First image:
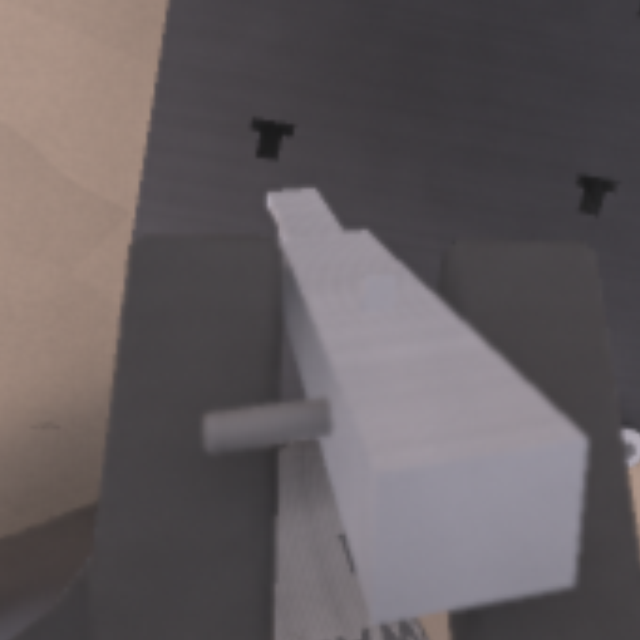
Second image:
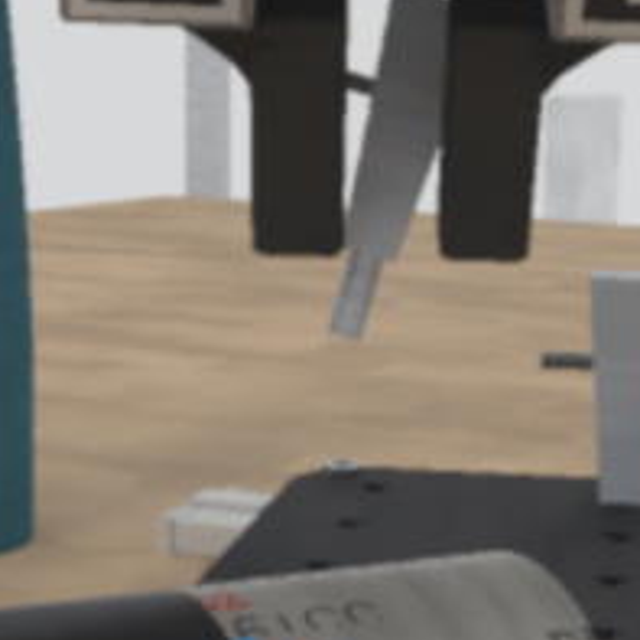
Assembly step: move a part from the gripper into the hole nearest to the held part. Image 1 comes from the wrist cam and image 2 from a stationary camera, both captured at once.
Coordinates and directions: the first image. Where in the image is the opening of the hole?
x=269, y=140
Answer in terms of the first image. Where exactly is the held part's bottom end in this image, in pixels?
x=290, y=211
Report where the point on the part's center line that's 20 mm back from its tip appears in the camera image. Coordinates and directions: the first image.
x=374, y=353
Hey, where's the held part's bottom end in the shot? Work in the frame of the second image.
x=344, y=337
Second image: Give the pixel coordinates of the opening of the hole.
x=319, y=566
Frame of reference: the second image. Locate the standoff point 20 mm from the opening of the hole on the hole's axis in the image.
x=321, y=374
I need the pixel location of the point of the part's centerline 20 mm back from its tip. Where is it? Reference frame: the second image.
x=397, y=150
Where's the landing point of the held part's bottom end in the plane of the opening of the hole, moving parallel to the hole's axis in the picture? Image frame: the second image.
x=341, y=554
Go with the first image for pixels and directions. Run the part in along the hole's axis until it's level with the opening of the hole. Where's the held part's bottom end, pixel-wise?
x=296, y=85
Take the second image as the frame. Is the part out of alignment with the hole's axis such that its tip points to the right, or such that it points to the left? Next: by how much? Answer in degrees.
15° left
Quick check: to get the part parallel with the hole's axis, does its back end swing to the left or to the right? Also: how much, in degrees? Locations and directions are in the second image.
15° left
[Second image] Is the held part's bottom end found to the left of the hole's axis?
no
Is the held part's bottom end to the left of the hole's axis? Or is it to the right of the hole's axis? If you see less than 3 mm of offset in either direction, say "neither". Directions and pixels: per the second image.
neither
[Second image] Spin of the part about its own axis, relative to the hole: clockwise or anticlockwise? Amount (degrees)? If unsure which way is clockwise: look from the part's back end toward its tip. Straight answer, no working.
10° anticlockwise
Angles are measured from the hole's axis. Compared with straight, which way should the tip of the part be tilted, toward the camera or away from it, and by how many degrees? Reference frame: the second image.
Away from the camera, 5°
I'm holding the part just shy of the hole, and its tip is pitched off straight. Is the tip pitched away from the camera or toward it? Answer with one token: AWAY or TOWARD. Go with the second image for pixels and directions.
TOWARD
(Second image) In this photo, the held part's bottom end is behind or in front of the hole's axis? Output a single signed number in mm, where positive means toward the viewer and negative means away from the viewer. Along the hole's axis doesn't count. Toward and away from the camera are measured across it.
-5.4
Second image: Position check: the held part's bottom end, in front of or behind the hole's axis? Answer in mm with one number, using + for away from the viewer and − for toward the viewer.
5.4
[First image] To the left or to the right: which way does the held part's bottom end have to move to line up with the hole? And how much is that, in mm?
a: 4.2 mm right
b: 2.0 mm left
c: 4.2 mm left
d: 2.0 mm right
b
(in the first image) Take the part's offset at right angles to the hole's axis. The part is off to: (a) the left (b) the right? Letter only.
b
